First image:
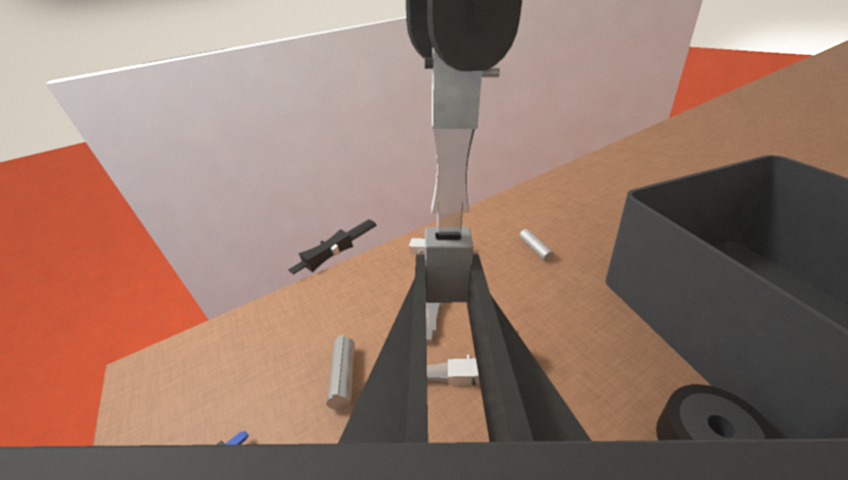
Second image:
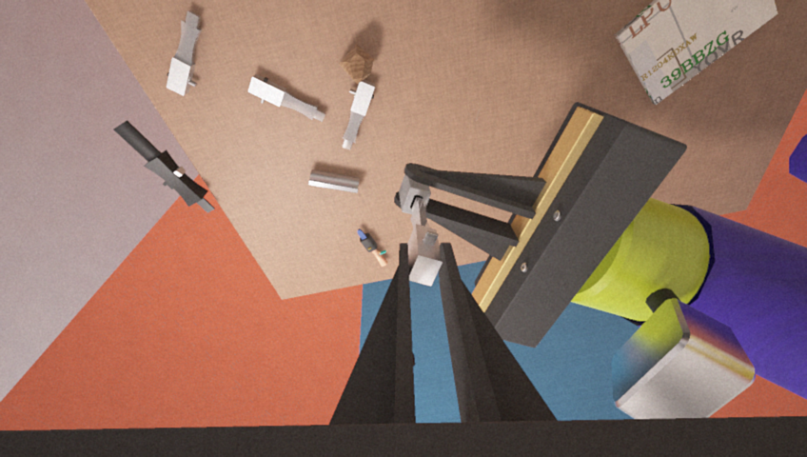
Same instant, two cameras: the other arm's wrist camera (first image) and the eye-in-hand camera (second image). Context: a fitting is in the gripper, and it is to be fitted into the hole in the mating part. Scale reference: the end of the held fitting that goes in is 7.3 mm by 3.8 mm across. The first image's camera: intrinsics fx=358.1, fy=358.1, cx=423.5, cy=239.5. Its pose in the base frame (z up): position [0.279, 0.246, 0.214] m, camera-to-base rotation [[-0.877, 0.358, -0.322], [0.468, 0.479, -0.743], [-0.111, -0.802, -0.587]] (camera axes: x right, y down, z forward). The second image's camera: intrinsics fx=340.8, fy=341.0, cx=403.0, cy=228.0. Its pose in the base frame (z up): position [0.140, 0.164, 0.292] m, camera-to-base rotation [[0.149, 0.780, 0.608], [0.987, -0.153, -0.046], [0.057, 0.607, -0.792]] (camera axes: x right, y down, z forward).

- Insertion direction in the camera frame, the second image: [-0.08, -0.52, 0.85]

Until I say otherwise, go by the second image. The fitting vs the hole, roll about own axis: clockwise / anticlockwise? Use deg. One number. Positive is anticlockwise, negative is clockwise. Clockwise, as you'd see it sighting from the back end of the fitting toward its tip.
0.0

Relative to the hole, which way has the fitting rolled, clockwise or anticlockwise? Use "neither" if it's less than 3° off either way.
neither
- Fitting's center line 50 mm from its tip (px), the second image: [423, 262]
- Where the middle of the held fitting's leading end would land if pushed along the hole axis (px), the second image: [417, 202]
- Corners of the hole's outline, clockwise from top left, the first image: [434, 231], [460, 231], [462, 240], [435, 240]

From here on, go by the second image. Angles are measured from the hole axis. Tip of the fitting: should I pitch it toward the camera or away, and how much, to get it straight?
Toward, 2.5°

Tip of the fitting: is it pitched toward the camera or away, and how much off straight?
Away, 2.5°
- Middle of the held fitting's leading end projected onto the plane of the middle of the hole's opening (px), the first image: [448, 236]
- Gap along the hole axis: 1.8 mm
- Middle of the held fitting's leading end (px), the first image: [449, 231]
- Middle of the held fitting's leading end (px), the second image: [417, 204]
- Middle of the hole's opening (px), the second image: [416, 202]

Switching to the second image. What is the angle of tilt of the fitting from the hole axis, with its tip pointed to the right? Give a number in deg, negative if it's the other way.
+3.3
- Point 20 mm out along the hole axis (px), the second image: [421, 222]
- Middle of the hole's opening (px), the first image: [448, 235]
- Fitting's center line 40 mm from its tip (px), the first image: [455, 95]

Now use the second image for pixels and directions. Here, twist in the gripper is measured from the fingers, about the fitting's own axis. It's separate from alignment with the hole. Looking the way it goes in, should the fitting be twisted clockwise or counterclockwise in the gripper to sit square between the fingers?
It should be twisted counterclockwise in the gripper.

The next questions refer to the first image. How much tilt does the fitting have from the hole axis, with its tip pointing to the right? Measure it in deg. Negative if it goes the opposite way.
0.0
